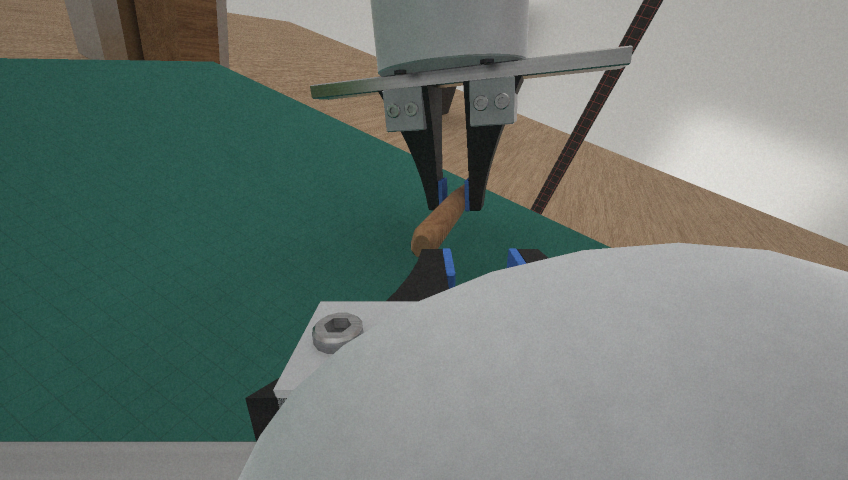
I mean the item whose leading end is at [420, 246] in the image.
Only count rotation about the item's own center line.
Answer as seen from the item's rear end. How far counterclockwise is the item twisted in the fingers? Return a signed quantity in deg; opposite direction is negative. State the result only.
19.8

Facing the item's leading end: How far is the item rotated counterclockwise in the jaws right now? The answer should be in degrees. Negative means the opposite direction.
-19.8
